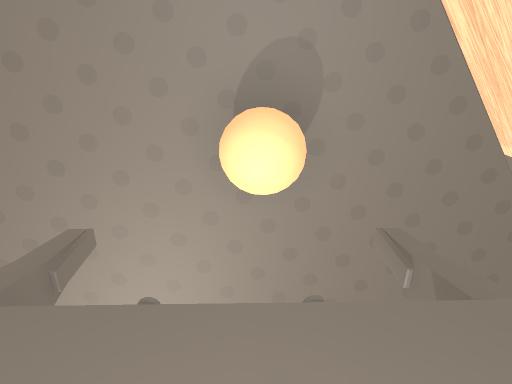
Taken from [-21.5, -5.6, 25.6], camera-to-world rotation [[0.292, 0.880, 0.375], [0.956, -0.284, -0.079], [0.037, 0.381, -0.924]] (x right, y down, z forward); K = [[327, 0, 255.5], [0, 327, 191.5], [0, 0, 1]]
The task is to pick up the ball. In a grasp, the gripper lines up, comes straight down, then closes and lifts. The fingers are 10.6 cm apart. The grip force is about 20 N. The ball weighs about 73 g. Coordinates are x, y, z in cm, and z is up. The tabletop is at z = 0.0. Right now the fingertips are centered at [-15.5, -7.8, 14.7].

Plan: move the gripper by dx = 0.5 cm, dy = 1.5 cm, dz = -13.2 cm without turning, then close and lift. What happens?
It's held firmly, and lifts cleanly.
